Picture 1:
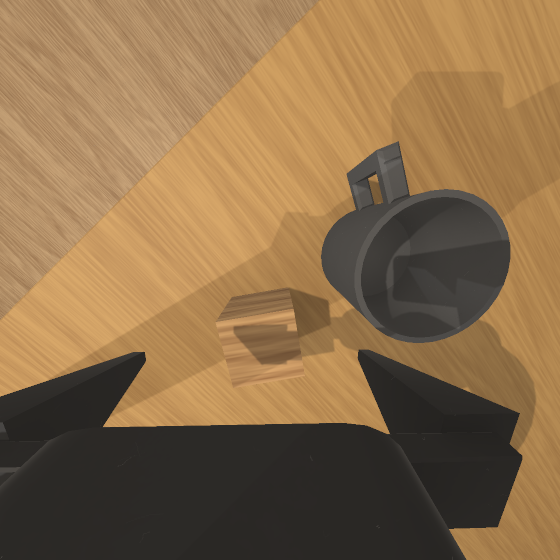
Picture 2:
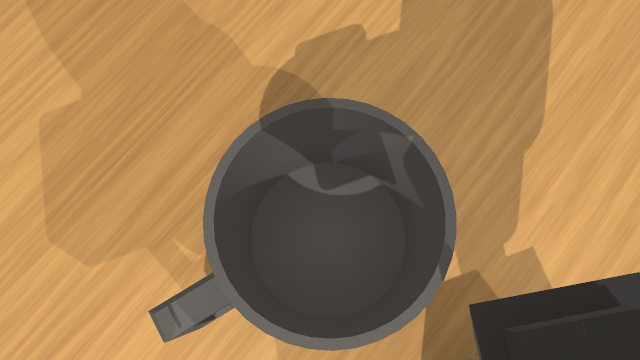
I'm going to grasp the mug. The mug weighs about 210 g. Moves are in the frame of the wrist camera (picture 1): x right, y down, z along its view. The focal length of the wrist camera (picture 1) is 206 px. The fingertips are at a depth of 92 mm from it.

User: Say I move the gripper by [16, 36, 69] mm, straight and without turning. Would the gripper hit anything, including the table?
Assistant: No

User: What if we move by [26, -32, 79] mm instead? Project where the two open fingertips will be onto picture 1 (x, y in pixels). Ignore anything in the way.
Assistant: [239, 282] and [353, 282]

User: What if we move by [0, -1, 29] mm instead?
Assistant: [178, 336] and [339, 334]

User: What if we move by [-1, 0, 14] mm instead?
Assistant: [160, 346] and [345, 344]

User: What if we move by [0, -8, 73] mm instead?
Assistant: [205, 312] and [323, 311]

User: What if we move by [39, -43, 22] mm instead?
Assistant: [242, 262] and [412, 262]

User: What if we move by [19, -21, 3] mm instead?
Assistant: [190, 308] and [396, 307]

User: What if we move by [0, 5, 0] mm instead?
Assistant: [145, 366] and [358, 363]

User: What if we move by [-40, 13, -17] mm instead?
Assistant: [2, 408] and [267, 404]
